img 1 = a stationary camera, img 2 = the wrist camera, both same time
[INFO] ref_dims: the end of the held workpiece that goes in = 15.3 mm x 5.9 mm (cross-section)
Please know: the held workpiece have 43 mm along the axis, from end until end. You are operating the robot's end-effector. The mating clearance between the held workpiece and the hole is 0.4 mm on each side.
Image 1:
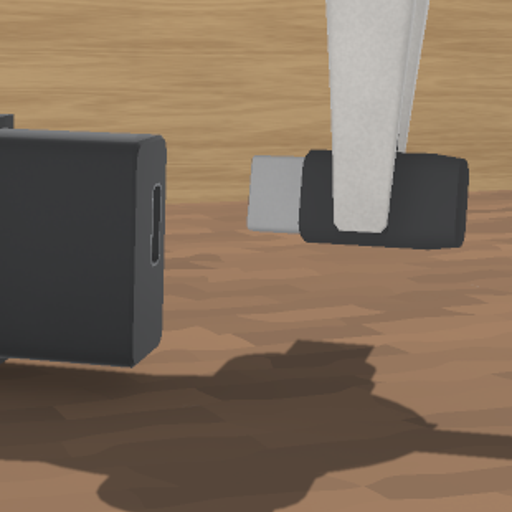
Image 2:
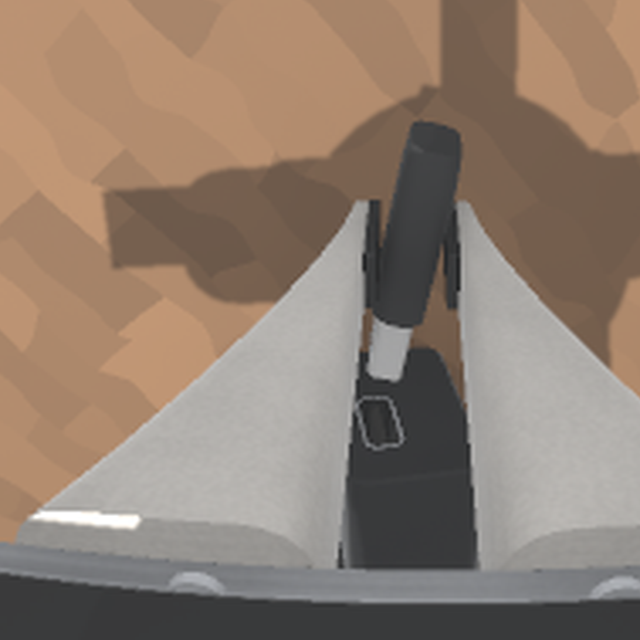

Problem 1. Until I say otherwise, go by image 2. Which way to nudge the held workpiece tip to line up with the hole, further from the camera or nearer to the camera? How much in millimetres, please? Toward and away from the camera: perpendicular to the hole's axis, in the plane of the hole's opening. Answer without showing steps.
Further, 7.5 mm

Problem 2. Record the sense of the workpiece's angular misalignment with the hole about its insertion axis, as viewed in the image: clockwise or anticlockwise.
clockwise

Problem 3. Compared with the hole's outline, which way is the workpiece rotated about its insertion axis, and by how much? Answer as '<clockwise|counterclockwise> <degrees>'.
clockwise 12

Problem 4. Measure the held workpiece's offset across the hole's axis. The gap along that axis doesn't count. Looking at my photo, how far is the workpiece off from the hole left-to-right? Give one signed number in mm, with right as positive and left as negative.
+1.2 mm

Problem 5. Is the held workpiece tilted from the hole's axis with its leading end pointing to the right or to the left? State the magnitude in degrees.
Left, 12 degrees

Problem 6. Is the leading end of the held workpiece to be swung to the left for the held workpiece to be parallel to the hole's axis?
No

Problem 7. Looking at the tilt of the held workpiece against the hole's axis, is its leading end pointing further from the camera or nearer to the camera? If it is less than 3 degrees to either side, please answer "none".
none

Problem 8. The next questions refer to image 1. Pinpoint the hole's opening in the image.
(156, 224)

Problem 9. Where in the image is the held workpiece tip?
(254, 193)

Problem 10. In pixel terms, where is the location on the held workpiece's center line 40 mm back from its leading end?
(448, 202)

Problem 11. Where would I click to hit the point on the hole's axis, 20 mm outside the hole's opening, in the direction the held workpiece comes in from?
(251, 229)

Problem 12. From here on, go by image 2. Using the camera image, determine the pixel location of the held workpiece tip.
(384, 356)

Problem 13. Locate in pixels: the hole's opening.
(379, 421)

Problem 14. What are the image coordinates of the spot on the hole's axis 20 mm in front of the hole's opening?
(378, 337)

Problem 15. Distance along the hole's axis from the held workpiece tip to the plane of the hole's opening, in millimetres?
20.4 mm

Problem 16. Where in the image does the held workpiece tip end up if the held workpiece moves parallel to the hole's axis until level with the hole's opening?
(385, 444)

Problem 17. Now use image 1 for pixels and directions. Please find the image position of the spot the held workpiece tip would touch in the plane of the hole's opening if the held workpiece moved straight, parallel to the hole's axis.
(156, 188)
